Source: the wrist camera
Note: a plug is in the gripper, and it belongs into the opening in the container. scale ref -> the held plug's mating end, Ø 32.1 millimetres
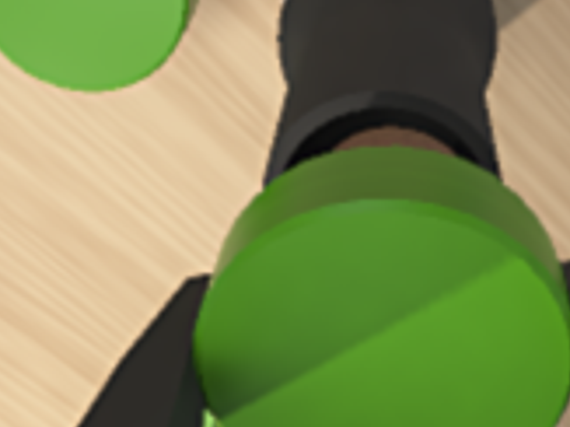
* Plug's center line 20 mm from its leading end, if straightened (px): (390, 274)
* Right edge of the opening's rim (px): (487, 205)
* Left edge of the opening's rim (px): (277, 201)
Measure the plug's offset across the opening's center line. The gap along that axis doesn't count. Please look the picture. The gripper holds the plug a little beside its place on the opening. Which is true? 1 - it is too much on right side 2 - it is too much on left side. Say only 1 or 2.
1
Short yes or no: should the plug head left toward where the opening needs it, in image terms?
Yes
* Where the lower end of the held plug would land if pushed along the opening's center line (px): (391, 199)
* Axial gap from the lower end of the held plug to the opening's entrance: 0 mm
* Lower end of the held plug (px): (391, 200)
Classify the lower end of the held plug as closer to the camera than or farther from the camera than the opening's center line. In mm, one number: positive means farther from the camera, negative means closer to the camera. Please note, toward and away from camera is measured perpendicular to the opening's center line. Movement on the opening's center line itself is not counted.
-1
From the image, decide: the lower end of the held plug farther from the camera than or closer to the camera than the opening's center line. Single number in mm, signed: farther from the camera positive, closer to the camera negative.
-1
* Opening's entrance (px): (383, 203)
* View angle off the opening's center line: 30°
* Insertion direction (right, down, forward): [-0.01, -0.44, 0.90]
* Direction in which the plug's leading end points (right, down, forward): [0.00, -0.44, 0.90]
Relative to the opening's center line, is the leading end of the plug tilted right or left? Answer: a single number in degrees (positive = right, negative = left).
1
